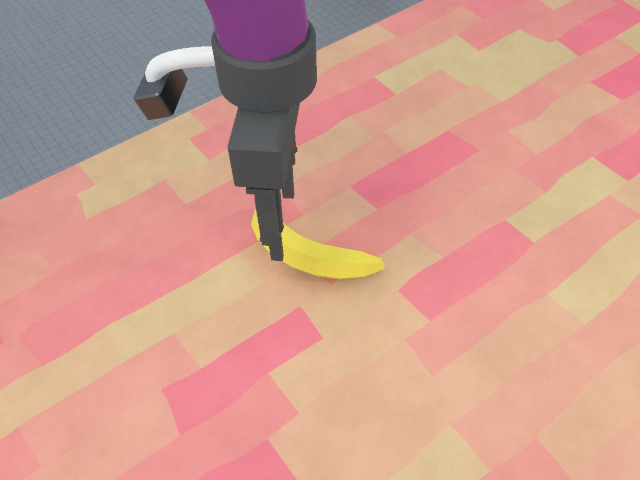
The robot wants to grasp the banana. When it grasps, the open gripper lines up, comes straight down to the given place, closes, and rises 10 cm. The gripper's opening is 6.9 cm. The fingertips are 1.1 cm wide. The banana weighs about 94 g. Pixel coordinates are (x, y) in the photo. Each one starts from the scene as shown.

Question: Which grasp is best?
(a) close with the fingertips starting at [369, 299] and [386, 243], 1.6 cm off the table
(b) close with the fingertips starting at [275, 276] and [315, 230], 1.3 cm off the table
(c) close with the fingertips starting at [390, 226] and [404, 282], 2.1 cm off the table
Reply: (b)
